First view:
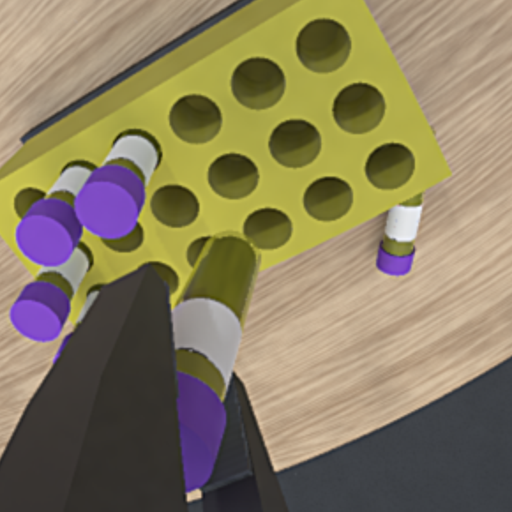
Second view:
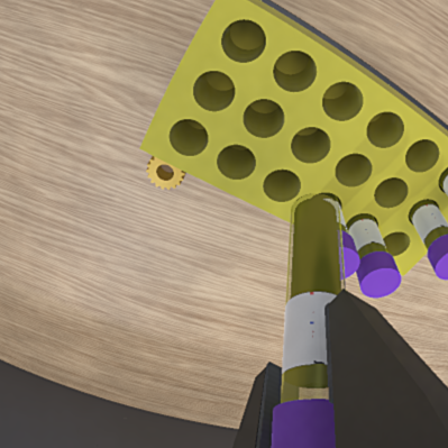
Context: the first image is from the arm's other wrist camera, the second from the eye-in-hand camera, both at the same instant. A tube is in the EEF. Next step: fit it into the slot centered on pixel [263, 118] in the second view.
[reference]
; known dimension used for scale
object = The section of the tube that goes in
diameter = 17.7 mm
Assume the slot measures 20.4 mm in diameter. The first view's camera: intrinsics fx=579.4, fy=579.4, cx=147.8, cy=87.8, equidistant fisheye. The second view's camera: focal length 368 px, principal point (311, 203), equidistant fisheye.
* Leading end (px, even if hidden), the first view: (232, 256)
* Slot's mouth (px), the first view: (295, 143)
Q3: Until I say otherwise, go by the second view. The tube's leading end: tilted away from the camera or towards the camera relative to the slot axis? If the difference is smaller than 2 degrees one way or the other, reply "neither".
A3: Towards
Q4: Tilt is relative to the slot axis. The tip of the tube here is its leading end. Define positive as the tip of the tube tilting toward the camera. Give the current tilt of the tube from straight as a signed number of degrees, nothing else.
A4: 8
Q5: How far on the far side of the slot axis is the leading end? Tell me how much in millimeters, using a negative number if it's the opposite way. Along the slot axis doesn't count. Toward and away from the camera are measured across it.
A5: 15
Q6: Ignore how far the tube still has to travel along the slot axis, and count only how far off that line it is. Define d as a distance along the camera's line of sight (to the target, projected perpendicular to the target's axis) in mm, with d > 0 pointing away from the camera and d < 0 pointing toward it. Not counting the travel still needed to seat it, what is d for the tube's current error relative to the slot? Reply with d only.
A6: 15
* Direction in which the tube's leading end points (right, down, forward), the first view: [0.29, -0.15, 0.95]
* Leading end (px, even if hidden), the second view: (315, 210)
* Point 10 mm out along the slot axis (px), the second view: (263, 126)
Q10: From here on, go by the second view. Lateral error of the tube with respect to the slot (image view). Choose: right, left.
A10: Right
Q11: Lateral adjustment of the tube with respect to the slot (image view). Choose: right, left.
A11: Left
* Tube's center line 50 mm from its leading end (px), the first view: (195, 350)
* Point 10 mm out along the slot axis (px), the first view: (296, 154)
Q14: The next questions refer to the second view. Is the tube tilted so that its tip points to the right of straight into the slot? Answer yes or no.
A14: yes
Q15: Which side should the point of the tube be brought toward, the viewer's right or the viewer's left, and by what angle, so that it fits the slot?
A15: The viewer's left, 6°
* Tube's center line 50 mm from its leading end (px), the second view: (316, 334)
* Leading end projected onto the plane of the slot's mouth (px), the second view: (302, 142)
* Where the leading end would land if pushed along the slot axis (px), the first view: (242, 169)
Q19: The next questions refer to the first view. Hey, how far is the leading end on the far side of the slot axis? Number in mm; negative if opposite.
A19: 11
